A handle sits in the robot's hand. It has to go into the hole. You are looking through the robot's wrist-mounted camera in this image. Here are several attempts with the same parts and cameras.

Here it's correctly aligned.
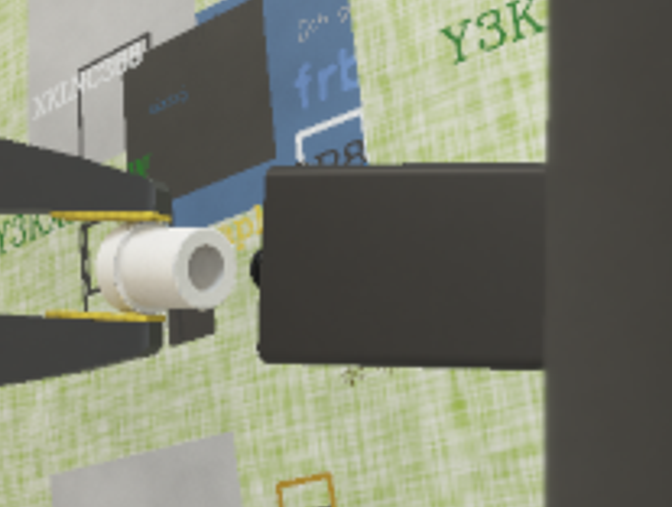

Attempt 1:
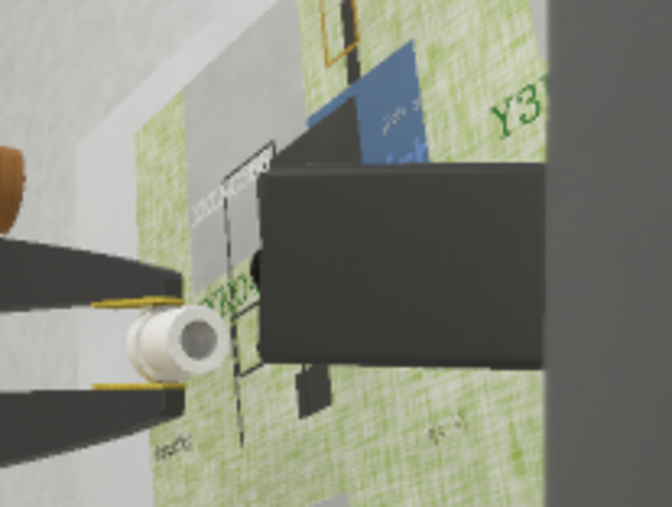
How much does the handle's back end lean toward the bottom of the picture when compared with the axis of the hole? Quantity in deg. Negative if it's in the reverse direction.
+8.3
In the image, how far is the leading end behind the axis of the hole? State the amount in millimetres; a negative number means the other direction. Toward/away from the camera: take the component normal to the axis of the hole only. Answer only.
-7.3
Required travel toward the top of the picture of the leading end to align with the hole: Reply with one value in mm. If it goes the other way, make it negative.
-11.1
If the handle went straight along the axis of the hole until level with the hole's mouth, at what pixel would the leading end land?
(159, 295)

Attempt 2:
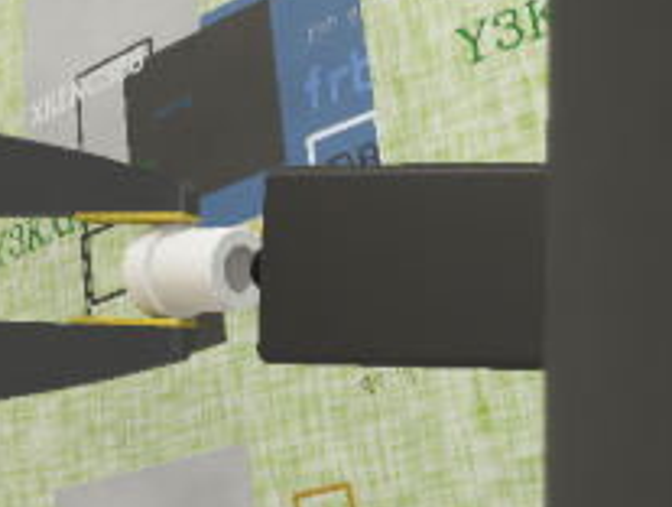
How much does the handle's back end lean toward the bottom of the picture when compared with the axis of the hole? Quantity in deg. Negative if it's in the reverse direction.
+1.0
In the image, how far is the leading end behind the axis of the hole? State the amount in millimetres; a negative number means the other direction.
0.0
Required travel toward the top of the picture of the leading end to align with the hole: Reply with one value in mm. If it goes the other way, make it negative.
-0.1
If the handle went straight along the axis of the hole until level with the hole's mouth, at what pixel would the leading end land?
(242, 269)

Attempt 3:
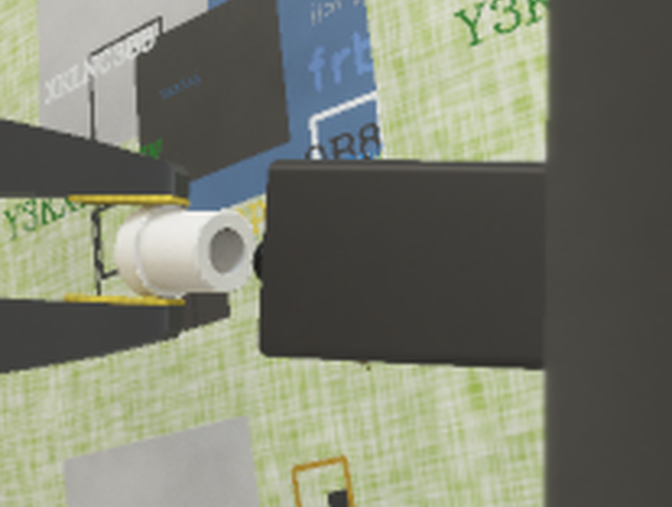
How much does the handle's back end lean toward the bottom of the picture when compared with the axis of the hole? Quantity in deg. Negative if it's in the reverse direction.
+0.7
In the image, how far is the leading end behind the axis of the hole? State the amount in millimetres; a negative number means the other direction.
-1.9
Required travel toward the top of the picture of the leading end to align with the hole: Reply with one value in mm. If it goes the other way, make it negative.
+1.7
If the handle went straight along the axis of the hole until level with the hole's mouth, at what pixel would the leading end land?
(219, 260)
